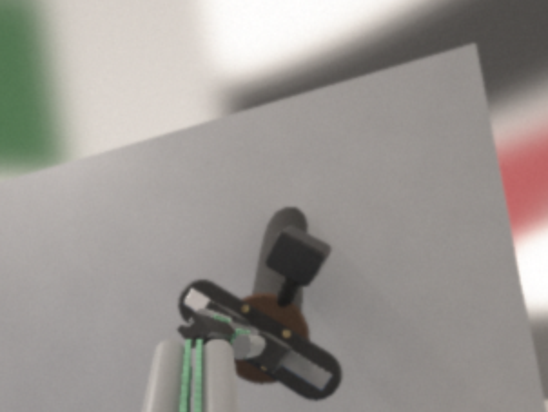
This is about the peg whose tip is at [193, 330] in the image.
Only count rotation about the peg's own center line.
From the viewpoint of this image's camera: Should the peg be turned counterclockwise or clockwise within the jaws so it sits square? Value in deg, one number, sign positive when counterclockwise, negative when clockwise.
16.9
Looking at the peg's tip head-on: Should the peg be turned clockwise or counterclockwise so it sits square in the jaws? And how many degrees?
Counterclockwise, 16.9°
